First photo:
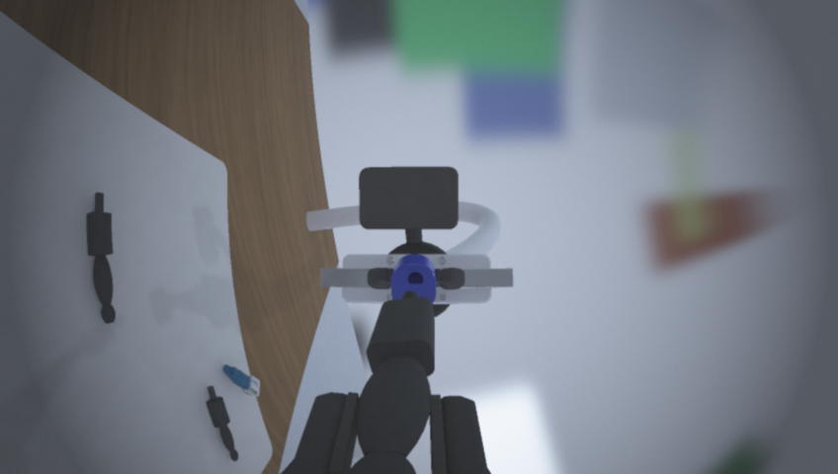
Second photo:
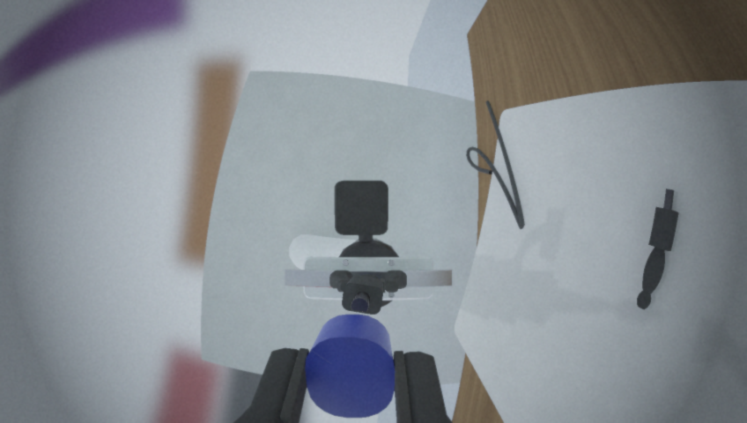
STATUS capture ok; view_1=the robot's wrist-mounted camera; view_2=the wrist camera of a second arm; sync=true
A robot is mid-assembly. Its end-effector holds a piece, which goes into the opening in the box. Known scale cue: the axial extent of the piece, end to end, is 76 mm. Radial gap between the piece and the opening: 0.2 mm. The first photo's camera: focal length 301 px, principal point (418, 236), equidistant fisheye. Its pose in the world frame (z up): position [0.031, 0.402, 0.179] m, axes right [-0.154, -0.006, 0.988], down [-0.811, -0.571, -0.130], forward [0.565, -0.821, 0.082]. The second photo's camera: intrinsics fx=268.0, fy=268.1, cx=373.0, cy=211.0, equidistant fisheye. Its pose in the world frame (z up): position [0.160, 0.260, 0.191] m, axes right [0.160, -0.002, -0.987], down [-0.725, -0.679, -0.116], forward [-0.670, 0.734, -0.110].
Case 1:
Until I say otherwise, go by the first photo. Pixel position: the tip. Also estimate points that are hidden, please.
(410, 298)
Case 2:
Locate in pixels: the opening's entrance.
(415, 279)
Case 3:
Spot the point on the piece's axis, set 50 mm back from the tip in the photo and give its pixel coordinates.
(394, 400)
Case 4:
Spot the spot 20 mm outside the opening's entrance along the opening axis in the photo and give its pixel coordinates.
(414, 297)
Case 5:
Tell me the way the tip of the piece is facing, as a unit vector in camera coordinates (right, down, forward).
[0.04, -0.24, 0.97]
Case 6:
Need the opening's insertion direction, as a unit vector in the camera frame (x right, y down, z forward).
[0.01, -0.19, 0.98]
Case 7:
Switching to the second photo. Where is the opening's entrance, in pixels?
(351, 337)
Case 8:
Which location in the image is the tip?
(359, 306)
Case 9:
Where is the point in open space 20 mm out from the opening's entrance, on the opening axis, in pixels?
(355, 314)
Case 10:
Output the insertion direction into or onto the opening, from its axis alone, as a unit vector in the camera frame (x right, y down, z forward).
[0.00, -0.05, -1.00]
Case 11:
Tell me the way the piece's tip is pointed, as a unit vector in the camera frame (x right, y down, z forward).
[-0.03, -0.11, -0.99]
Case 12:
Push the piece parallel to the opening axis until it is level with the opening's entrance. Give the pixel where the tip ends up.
(355, 332)
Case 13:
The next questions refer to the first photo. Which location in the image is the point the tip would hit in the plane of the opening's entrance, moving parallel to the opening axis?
(412, 276)
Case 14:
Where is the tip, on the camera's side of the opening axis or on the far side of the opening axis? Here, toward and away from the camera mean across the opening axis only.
camera's side
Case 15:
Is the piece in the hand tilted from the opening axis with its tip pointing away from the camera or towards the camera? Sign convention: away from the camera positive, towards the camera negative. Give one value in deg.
-3
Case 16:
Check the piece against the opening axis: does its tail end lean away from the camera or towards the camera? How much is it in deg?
away, 3°
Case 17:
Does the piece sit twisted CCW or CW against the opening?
It sits twisted 9° CCW.
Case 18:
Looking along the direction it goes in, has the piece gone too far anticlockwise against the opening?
Yes
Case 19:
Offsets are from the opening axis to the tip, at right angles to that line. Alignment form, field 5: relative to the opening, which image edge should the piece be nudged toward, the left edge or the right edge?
Right edge
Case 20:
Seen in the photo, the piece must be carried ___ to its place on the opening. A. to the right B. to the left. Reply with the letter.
A
